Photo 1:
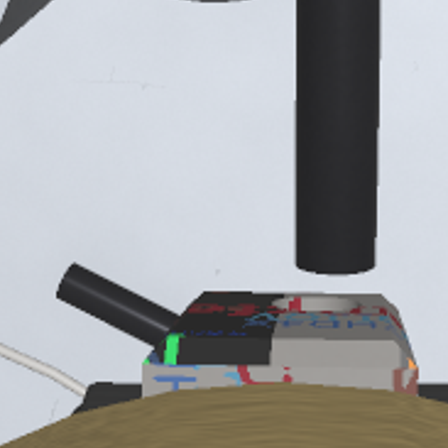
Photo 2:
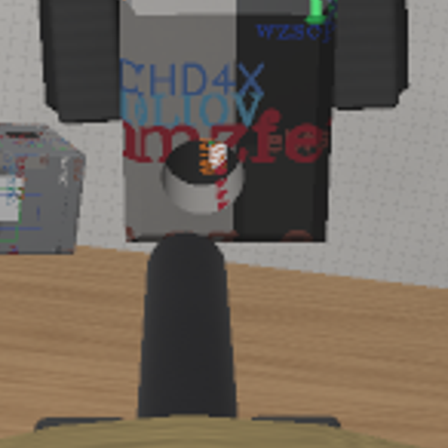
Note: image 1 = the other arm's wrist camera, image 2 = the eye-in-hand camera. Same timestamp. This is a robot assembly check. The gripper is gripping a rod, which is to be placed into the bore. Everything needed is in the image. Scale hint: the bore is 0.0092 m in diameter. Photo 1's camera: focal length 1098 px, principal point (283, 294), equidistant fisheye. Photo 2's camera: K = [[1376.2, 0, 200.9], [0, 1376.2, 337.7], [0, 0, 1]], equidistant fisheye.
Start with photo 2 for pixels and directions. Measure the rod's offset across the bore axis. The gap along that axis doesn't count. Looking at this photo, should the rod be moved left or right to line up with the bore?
It should be moved right.
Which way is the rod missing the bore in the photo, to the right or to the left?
It's missing it to the left.
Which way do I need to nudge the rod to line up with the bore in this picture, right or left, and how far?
Right, 2 mm
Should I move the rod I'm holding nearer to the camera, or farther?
I should move it nearer.
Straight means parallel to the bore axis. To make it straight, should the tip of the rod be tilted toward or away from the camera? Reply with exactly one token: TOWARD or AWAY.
TOWARD
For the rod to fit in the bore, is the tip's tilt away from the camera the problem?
Yes
